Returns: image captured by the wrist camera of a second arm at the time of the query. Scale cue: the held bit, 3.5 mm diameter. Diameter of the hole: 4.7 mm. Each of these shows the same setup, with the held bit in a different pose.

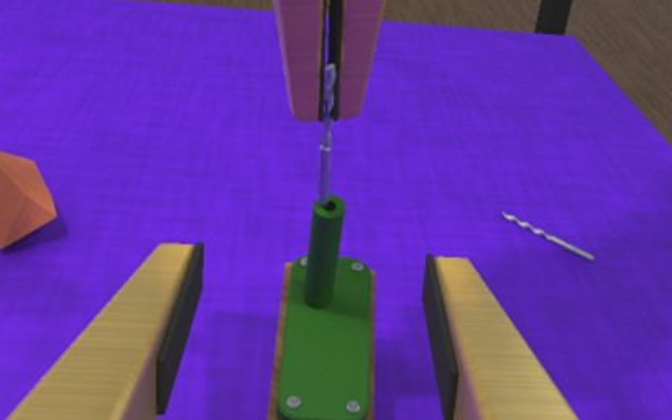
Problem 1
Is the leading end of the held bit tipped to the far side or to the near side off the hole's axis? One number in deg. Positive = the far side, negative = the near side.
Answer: +1
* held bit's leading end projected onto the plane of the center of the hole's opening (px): (322, 205)
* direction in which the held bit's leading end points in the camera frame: [-0.07, 0.75, 0.66]

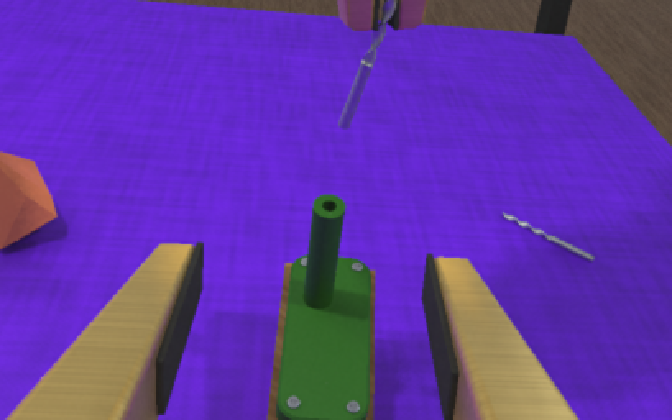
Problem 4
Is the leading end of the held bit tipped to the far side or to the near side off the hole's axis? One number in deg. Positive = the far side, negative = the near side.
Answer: -2
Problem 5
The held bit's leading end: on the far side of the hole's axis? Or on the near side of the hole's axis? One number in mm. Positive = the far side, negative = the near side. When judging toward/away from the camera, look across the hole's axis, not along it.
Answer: 0
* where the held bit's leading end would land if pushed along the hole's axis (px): (333, 205)
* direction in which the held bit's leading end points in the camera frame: [-0.29, 0.73, 0.62]

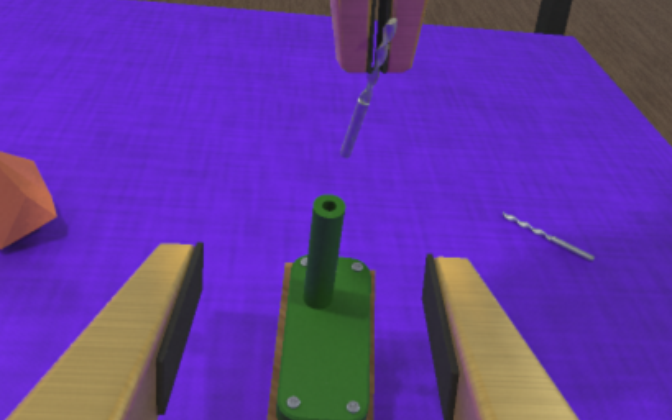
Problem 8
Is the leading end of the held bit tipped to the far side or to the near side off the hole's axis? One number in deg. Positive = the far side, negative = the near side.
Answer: +6
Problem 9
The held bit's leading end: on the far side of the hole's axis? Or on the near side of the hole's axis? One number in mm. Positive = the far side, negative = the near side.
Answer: +1
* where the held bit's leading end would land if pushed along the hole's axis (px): (338, 205)
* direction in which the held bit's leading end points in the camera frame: [-0.24, 0.66, 0.71]

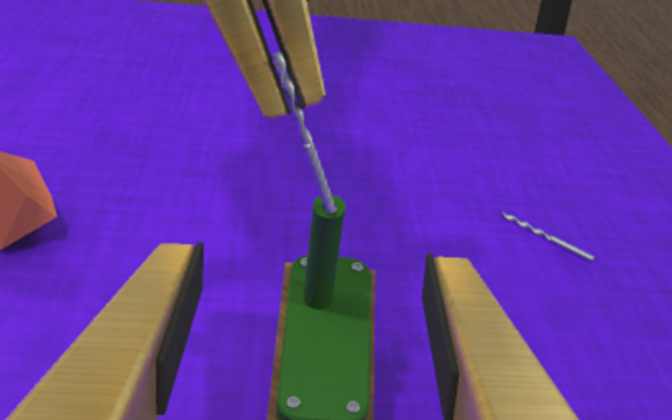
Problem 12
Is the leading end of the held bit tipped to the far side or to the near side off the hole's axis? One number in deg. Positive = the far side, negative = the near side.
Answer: -19
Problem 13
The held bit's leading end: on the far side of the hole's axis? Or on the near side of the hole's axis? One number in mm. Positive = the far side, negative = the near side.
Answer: -3
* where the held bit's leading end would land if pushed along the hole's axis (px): (331, 213)
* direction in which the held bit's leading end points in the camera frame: [0.29, 0.89, 0.34]

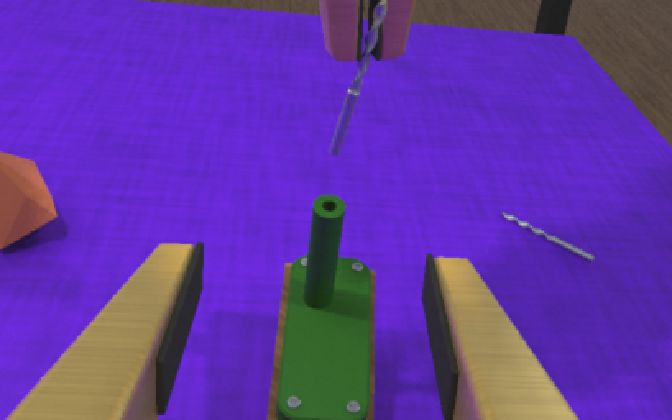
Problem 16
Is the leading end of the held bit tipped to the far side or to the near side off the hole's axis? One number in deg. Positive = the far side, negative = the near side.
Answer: -3
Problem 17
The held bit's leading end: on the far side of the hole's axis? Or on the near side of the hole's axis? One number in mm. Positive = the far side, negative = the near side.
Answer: +2
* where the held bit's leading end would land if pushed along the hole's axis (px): (327, 202)
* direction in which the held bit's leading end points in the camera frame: [-0.26, 0.75, 0.60]

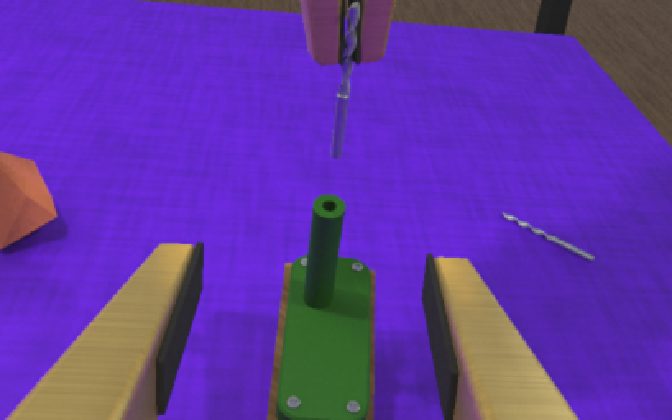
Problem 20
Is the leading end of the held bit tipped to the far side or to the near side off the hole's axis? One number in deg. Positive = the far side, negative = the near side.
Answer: 0
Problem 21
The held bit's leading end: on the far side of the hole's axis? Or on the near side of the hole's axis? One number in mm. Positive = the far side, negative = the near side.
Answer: 0
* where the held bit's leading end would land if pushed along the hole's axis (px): (329, 205)
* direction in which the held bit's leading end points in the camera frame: [-0.11, 0.75, 0.65]

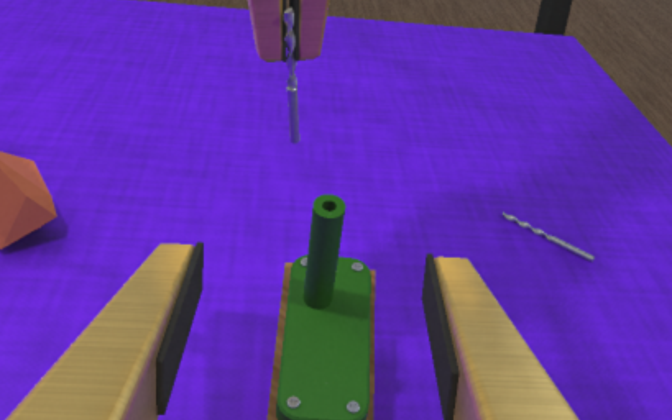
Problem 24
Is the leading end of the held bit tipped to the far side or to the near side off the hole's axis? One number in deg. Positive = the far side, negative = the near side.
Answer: +1
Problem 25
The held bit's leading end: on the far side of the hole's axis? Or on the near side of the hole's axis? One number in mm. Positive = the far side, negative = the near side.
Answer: +29
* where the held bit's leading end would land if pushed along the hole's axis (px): (294, 141)
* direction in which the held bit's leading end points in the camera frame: [-0.02, 0.74, 0.67]

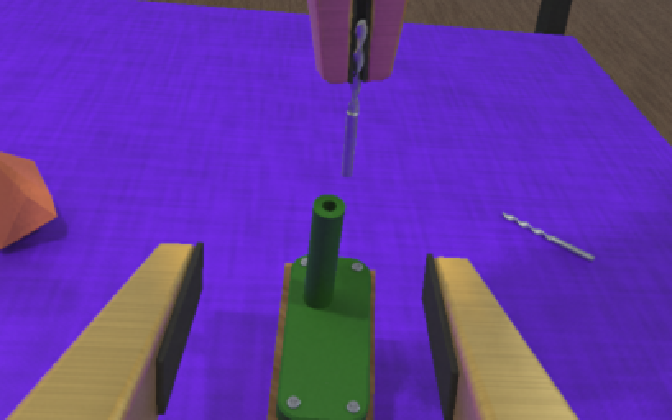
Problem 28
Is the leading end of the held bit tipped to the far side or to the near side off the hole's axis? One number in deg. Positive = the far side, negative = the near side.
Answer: -2
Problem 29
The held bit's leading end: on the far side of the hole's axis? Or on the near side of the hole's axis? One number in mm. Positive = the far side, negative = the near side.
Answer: -3
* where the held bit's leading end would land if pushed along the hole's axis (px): (341, 213)
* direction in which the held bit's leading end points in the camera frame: [-0.08, 0.78, 0.62]
